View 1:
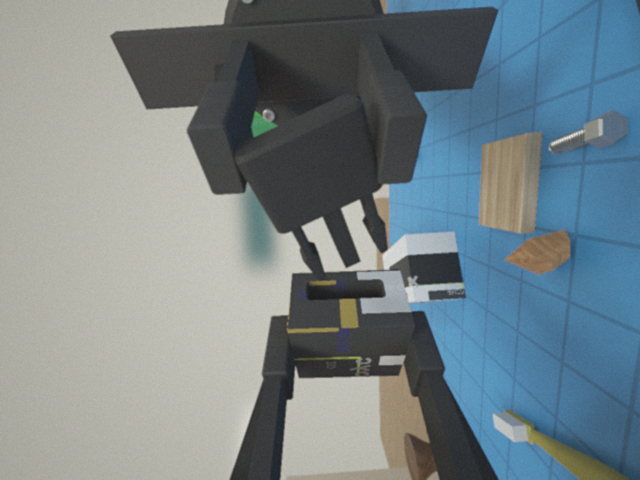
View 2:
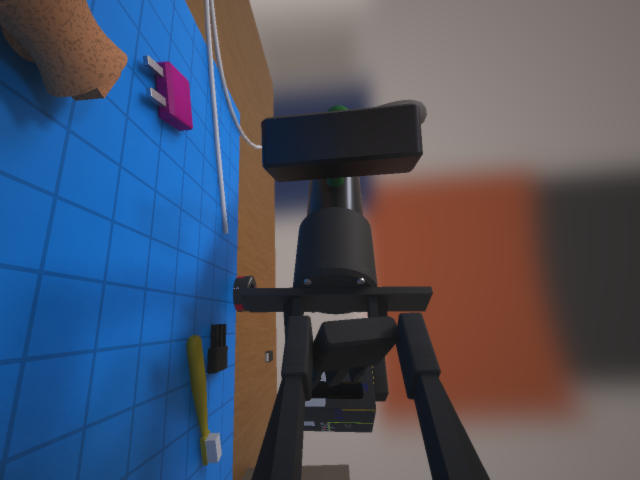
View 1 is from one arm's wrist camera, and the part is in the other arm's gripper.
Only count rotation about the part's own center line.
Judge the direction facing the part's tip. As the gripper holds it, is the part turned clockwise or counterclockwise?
Clockwise

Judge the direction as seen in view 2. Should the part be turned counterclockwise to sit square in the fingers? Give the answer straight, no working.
No

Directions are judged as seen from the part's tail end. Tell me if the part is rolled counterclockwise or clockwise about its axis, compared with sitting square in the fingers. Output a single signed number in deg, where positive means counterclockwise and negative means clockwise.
+14

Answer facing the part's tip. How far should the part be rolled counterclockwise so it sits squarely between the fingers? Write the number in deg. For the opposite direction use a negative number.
+14
